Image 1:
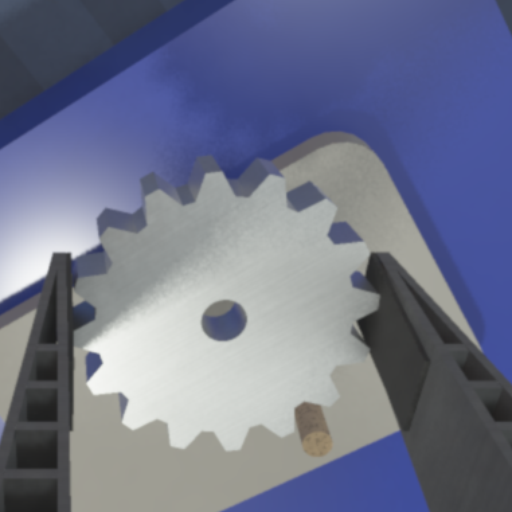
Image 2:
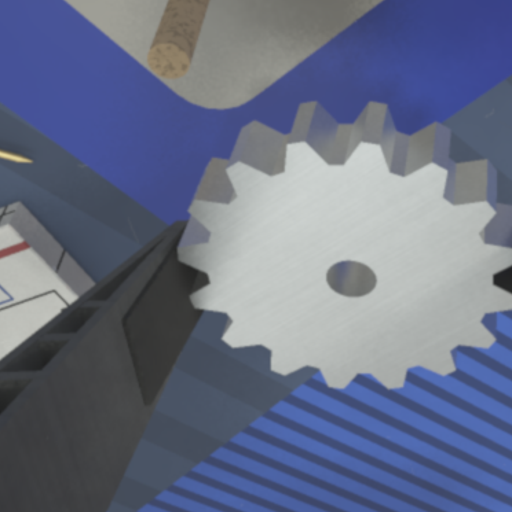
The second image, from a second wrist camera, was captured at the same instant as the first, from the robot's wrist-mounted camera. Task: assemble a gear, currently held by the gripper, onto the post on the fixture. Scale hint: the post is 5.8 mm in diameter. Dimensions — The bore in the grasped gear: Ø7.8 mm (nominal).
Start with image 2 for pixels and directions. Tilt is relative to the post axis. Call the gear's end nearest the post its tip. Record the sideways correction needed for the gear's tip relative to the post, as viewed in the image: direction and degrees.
Left, 6°
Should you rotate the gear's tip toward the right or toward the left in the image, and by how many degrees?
Toward the left, 6°
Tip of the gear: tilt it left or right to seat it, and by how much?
Left by 6°
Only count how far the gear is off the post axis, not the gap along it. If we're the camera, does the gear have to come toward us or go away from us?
toward us
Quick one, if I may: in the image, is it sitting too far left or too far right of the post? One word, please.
right
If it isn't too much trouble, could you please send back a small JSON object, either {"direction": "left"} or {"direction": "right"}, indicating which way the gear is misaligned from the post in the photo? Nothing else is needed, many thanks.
{"direction": "right"}
